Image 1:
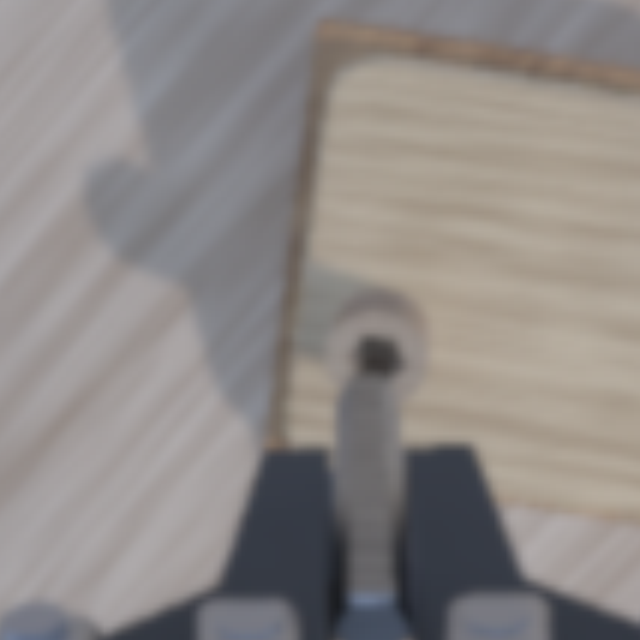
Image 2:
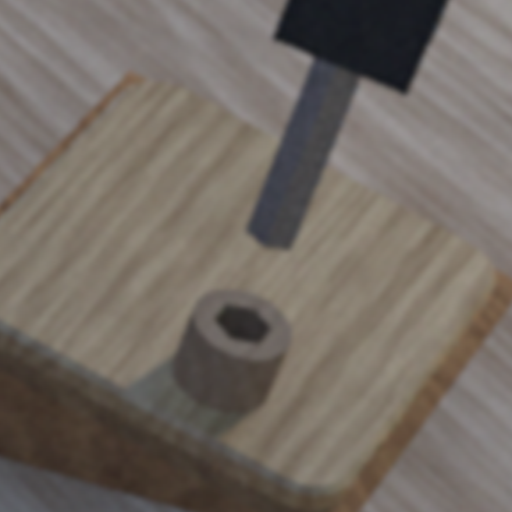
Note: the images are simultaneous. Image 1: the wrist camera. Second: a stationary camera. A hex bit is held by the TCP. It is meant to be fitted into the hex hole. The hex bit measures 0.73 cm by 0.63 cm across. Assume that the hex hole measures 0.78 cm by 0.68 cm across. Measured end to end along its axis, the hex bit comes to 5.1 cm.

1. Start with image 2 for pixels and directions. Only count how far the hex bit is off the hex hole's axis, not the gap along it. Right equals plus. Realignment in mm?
1.0 mm

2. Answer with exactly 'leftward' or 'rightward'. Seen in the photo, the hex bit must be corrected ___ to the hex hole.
rightward

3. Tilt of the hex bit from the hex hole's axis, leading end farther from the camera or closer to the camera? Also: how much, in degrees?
5° closer

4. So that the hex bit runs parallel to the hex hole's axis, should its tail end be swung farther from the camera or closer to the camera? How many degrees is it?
5° closer

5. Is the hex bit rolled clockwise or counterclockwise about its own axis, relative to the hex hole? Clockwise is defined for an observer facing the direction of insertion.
counterclockwise
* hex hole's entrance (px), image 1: (376, 360)
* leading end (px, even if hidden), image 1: (367, 398)
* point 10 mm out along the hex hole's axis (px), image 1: (369, 390)
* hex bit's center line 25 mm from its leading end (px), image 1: (369, 491)
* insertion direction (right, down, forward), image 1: [0.09, -0.38, 0.92]
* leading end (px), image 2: (270, 236)
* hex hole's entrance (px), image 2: (242, 324)
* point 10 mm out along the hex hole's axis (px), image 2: (266, 267)
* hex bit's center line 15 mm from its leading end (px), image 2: (308, 141)
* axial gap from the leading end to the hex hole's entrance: 14.8 mm
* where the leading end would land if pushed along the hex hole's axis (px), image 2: (236, 320)
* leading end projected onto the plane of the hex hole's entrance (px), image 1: (377, 353)
